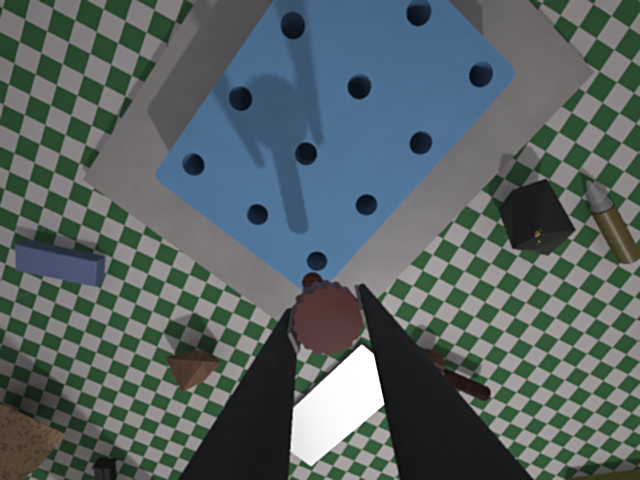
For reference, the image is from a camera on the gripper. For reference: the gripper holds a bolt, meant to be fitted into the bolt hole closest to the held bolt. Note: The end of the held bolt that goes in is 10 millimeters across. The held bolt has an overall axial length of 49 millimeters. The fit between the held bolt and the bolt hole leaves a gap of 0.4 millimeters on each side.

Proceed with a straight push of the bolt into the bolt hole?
Not yet. Swing the bolt's tail end 7.7 degrees left and 7.8 degrees away from the camera, pivoting on its tip. Move the bolt 1.7 mm right and 2.4 mm toward the camera. Then slide it straight in.
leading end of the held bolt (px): [312, 281]
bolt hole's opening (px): [317, 261]
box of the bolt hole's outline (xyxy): [306, 251, 327, 270]
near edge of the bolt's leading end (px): [312, 271]
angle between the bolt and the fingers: 10.9 degrees
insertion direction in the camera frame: [0.01, -0.28, 0.96]
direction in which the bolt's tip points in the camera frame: [-0.13, -0.16, 0.98]
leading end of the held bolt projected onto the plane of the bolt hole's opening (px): [313, 265]
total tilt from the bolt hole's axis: 10.9 degrees
